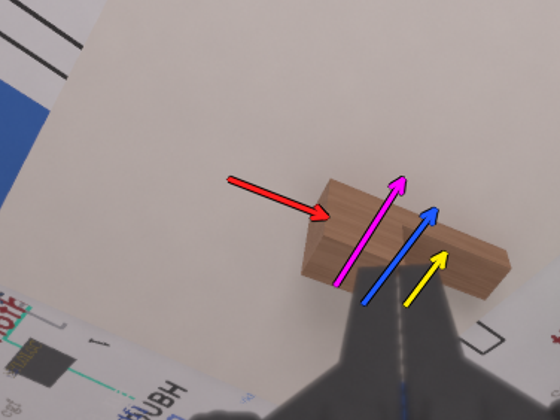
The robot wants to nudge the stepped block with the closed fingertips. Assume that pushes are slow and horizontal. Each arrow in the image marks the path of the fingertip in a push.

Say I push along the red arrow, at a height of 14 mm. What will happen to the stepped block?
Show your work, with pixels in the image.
The push goes from (229, 179) to (325, 216).
In the image, it goes mostly right.
The center of mass is at (387, 244).
The push's line passes through the center of mass.
Pushing right, through the center of mass, slides it with almost no turn.
Answer: It slides along with almost no turn.
